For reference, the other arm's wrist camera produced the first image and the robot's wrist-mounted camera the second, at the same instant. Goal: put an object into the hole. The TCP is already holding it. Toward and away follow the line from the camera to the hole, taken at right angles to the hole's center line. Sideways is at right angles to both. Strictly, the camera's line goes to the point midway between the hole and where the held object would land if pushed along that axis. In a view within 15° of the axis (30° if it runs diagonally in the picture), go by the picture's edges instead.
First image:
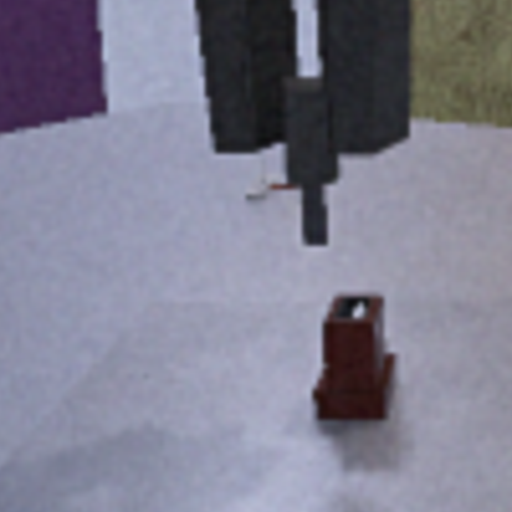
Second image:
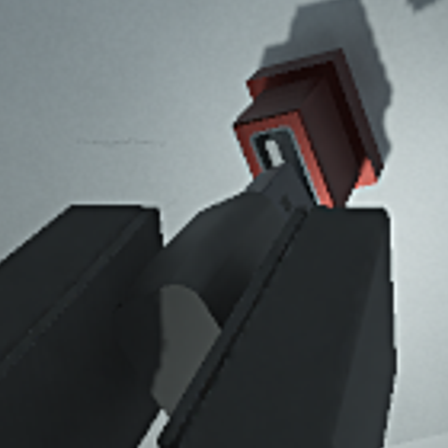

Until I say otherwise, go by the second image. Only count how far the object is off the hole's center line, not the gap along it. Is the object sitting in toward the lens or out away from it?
in

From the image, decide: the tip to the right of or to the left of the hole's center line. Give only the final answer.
Right

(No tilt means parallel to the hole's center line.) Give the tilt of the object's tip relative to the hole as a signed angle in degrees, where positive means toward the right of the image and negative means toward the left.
+3°

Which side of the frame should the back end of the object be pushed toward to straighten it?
Right

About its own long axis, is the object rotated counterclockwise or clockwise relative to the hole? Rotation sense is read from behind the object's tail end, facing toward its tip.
Counterclockwise

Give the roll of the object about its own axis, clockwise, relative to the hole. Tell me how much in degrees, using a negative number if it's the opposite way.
-11

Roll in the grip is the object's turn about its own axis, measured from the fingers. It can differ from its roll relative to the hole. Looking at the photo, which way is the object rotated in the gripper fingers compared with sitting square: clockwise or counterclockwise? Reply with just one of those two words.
counterclockwise

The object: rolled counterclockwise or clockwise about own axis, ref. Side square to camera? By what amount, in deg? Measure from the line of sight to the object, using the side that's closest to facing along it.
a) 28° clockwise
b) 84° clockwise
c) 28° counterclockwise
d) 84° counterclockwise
a
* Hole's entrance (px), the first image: x=353, y=308
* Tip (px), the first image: x=314, y=237
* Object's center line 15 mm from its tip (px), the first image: x=311, y=159
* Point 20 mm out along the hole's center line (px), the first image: x=348, y=206
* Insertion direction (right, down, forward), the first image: [0.05, 0.96, 0.26]
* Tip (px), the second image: x=297, y=208
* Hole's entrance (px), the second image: x=286, y=172
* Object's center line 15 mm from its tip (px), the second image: x=249, y=273
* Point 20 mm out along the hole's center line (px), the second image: x=232, y=252
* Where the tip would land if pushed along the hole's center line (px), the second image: x=328, y=155
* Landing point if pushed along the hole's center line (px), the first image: x=318, y=310

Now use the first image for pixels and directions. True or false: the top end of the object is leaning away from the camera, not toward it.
False

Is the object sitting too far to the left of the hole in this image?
Yes
